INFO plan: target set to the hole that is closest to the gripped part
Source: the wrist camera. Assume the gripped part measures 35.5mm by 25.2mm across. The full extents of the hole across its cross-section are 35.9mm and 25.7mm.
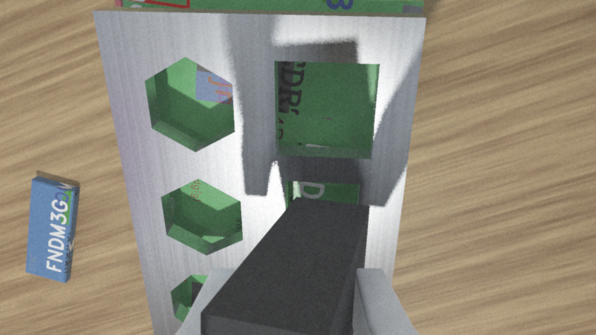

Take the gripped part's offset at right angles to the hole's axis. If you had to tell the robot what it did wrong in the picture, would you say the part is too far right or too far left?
I'd say it's too far right.

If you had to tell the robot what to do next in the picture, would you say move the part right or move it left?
I'd say move it left.

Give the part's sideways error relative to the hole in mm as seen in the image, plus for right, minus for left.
+3.5 mm

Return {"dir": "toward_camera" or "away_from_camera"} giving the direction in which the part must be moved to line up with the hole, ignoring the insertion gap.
{"dir": "toward_camera"}

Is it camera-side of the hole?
No.

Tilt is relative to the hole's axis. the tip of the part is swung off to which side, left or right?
right

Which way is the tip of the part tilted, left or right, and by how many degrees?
Right, 10 degrees

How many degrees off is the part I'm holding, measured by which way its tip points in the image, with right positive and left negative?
10°

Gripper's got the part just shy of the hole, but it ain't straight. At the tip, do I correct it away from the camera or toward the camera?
Toward
